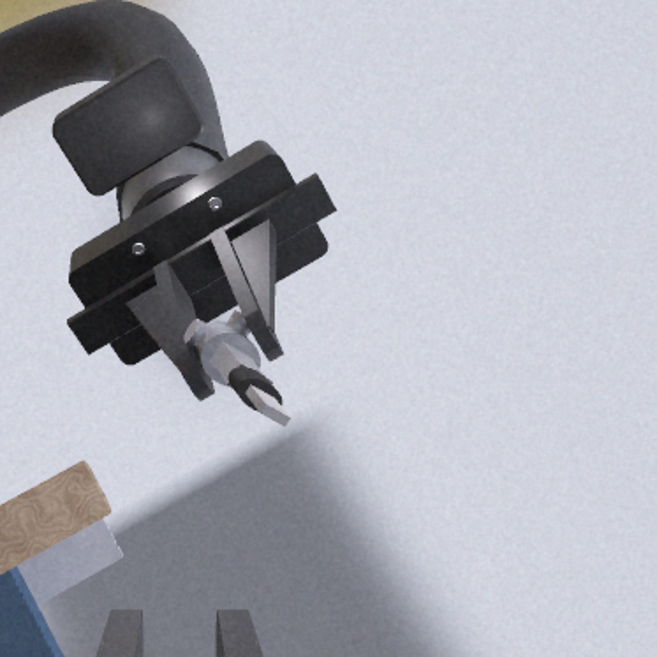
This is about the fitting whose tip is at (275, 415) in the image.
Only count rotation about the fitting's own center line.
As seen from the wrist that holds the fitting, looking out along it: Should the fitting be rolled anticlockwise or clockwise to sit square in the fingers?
anticlockwise
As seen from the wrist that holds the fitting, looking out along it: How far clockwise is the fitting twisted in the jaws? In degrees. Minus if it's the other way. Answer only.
27.0
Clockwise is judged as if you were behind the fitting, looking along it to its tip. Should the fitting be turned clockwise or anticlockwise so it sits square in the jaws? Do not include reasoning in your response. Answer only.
anticlockwise
